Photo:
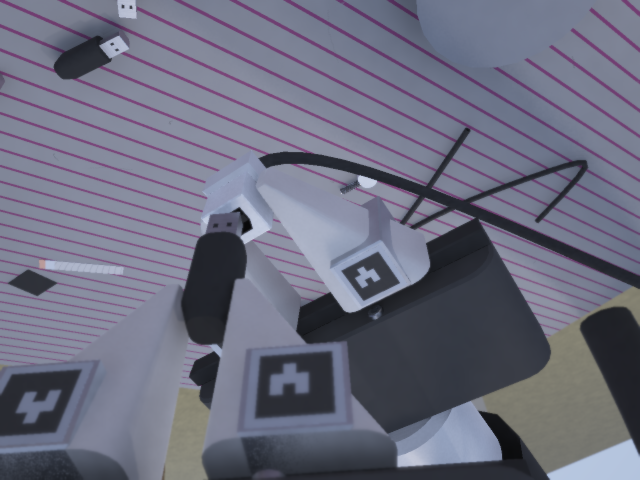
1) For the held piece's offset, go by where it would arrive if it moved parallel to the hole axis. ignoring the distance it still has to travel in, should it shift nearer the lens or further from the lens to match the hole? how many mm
further from the lens, 0.8 mm
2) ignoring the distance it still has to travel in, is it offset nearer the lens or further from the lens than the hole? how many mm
nearer the lens, 0.8 mm
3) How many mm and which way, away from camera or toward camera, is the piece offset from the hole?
0.8 mm toward the camera.
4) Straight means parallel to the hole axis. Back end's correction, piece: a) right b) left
b
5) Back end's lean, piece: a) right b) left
a
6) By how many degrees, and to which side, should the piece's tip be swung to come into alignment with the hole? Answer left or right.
2 degrees, right
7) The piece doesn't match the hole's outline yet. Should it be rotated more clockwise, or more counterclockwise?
It should be rotated more counterclockwise.
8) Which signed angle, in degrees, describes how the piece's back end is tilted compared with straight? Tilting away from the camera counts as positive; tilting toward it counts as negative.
+2°
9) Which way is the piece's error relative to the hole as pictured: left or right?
Left
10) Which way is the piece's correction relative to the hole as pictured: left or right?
Right
